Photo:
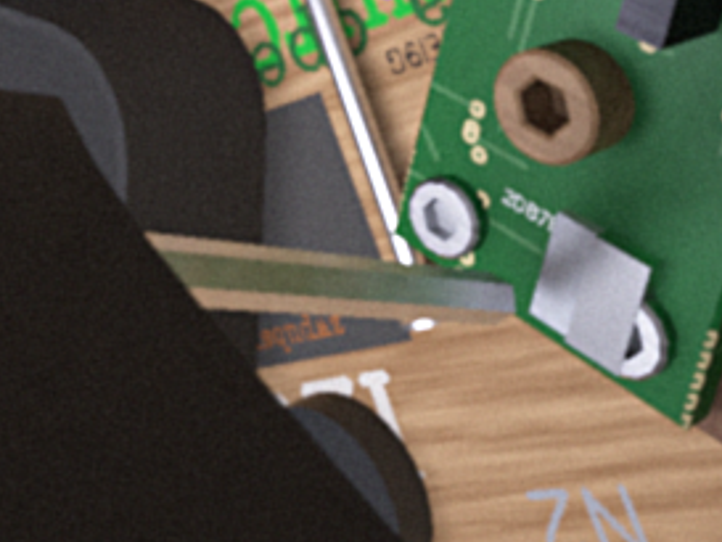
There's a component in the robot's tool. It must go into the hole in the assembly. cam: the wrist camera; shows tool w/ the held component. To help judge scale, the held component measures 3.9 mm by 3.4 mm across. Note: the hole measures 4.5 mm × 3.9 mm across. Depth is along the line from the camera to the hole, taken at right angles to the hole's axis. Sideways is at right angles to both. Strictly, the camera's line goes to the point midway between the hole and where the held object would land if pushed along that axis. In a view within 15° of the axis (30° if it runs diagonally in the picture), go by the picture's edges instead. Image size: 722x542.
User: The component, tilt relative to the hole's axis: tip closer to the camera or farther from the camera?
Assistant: farther
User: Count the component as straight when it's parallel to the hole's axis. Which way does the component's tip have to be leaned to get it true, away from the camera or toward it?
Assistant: Toward
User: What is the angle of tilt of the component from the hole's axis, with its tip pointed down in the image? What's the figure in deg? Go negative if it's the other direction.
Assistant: 13
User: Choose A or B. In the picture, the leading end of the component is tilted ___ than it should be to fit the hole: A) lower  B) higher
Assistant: A
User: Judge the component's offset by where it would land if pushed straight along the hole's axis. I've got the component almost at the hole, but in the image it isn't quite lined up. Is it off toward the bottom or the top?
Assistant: bottom
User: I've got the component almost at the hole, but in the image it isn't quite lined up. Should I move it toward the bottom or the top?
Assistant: top
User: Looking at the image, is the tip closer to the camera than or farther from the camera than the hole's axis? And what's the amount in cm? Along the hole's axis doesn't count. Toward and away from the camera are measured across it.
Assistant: farther, 1.10 cm
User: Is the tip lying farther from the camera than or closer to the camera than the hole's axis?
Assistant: farther
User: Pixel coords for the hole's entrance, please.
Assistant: [541, 108]
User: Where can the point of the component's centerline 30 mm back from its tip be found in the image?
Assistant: [286, 280]
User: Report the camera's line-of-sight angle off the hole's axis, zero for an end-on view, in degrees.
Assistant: 34°
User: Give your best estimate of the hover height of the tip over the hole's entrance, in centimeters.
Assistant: 0.17 cm
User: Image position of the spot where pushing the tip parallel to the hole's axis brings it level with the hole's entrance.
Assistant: [507, 292]
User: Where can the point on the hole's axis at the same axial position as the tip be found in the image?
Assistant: [529, 112]
